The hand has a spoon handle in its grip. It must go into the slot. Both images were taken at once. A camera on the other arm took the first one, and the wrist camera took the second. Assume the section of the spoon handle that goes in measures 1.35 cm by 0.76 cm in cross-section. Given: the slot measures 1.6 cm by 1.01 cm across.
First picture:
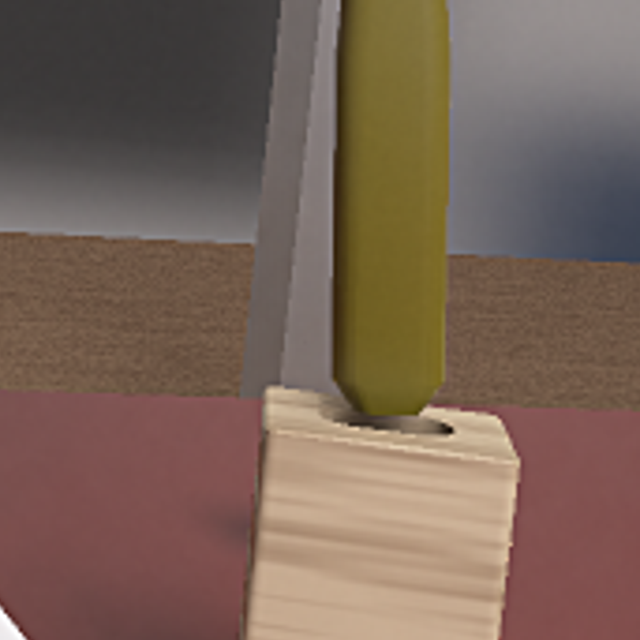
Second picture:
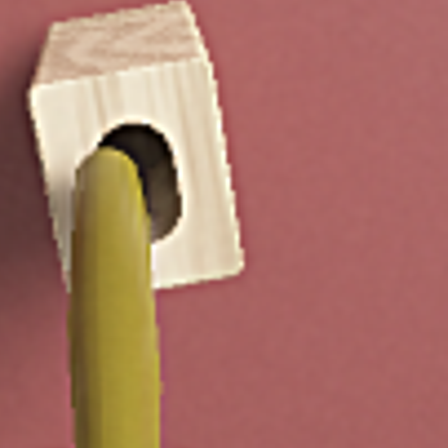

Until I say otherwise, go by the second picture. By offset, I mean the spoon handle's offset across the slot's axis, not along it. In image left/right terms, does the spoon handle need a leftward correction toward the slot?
No
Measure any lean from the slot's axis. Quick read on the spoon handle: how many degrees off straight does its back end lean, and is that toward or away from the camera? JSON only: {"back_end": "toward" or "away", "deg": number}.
{"back_end": "away", "deg": 5}
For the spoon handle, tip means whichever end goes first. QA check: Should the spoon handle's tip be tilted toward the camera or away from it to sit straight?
The tip should be tilted 5° away from the camera.
